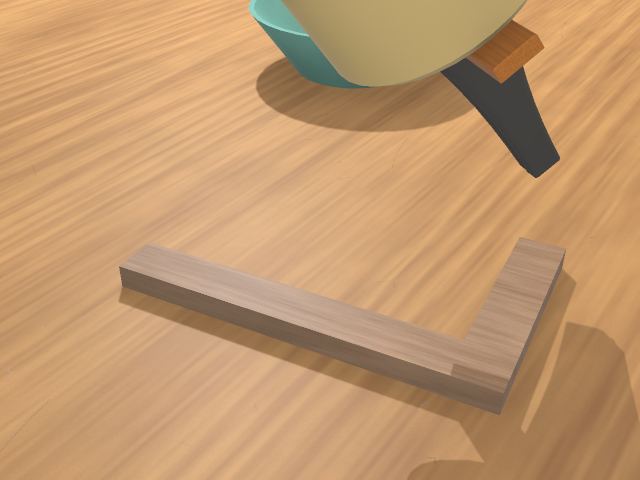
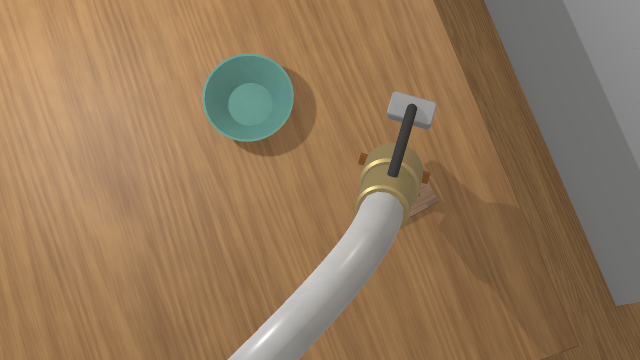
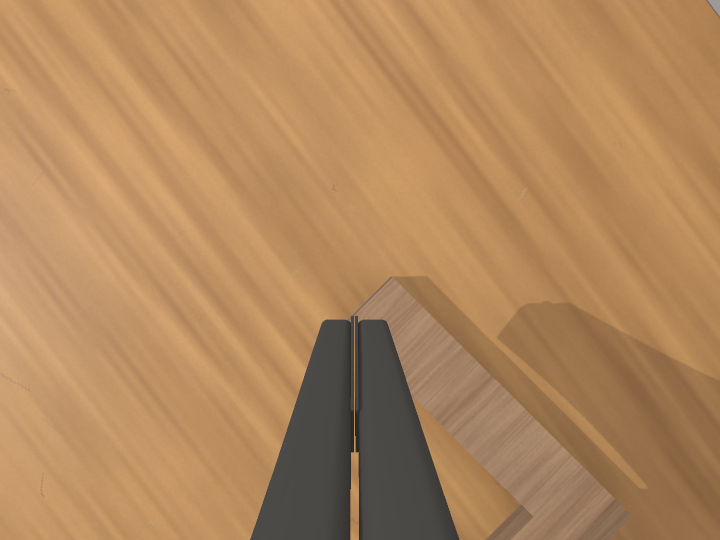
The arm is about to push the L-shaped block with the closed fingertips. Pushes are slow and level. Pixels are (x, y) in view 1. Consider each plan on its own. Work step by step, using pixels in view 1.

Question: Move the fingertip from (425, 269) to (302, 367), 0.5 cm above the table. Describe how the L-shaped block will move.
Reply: Center of mass: (374, 312)
Looking along the push, its line passes 0.1 cm right of the center of mass.
That leaves almost no lever to turn it.
Answer: It slides along with almost no turn.

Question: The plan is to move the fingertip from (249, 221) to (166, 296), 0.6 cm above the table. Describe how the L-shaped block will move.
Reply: Center of mass: (374, 312)
Looking along the push, its line passes 7.6 cm right of the center of mass.
Pushing on the right turns it counterclockwise.
Answer: It slides, and turns counterclockwise by about 15° (seen from above).

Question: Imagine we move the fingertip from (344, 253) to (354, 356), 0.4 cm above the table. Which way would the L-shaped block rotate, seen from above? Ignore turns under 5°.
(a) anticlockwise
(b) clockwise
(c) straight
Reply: Center of mass: (374, 312)
Looking along the push, its line passes 0.9 cm right of the center of mass.
Pushing on the right turns it counterclockwise.
Answer: a

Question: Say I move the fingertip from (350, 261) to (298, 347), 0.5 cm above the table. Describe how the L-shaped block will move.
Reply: Center of mass: (374, 312)
Looking along the push, its line passes 2.0 cm right of the center of mass.
Pushing on the right turns it counterclockwise.
Answer: It slides, and turns counterclockwise by about 20° (seen from above).

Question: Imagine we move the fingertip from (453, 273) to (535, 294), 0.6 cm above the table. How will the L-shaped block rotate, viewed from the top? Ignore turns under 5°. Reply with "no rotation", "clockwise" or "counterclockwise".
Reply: Center of mass: (374, 312)
Looking along the push, its line passes 3.7 cm left of the center of mass.
Pushing on the left turns it clockwise.
Answer: clockwise

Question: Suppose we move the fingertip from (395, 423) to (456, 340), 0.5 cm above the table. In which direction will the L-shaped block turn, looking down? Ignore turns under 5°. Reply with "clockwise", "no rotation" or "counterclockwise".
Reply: Center of mass: (374, 312)
Looking along the push, its line passes 3.3 cm right of the center of mass.
Pushing on the right turns it counterclockwise.
Answer: counterclockwise

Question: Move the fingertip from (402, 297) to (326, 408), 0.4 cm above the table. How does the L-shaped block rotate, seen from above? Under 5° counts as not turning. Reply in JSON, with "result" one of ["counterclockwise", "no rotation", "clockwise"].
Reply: Center of mass: (374, 312)
Looking along the push, its line passes 0.6 cm left of the center of mass.
Pushing on the left turns it clockwise.
Answer: {"result": "clockwise"}

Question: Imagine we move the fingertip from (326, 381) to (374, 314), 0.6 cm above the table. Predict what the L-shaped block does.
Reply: Center of mass: (374, 312)
The line of the push goes through the center of mass.
That leaves almost no lever to turn it.
Answer: It slides along with almost no turn.
